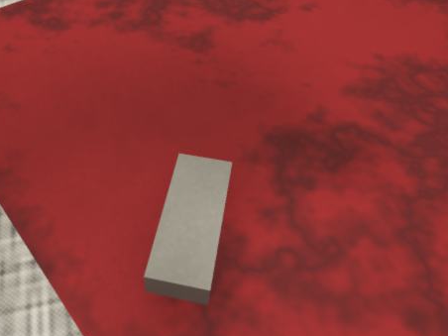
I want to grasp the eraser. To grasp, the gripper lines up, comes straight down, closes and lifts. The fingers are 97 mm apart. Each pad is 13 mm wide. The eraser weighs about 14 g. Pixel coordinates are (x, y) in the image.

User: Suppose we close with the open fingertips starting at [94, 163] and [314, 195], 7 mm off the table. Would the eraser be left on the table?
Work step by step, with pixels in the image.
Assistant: Way in: clear.
The fingers overlap it by 6 mm from their tips.
Width at the pads: 23 mm
Once gripped, the pads press on it head-on.
Weight: about 14 g
Center of mass: [192, 222], 22 mm horizontally from the middle of where it's gripped
The pads can hold that.
Answer: No.
